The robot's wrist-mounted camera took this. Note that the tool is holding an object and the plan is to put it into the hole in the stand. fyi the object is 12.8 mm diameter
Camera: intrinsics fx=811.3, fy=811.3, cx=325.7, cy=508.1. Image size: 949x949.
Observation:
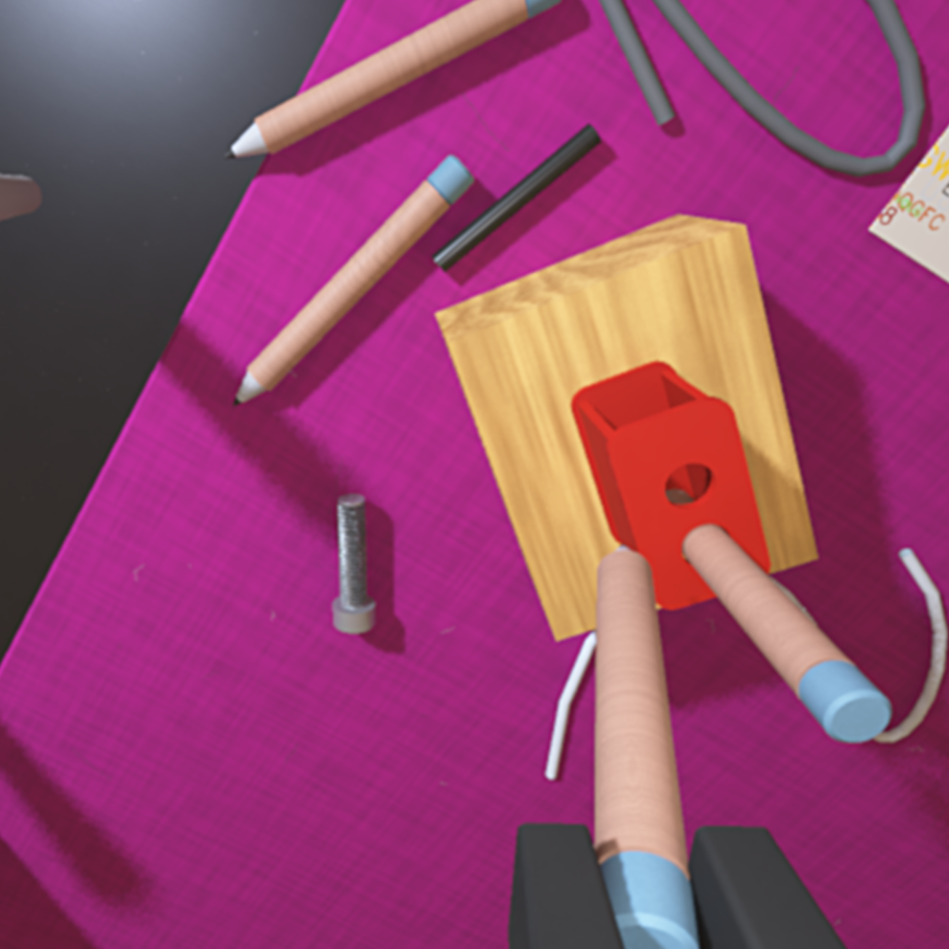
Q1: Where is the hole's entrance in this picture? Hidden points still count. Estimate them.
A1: (690, 486)

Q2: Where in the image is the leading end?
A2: (622, 546)

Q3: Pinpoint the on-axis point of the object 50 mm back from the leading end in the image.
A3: (628, 648)

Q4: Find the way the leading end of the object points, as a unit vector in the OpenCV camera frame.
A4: [0.30, -0.38, 0.88]

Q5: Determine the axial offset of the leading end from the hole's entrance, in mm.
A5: 20.7 mm

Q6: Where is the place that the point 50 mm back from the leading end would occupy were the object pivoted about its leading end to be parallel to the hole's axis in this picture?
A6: (691, 651)

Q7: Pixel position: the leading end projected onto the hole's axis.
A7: (719, 515)

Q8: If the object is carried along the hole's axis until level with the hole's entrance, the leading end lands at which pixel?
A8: (602, 515)

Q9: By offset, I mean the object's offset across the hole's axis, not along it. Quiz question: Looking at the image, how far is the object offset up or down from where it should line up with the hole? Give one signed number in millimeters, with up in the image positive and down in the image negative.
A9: -9.5 mm

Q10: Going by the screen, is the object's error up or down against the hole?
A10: The error is down on the screen.

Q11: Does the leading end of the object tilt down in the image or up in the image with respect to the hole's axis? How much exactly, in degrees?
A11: up, 0.8°

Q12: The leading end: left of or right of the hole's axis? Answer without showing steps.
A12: left

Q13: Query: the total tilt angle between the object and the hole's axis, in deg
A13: 14.2°
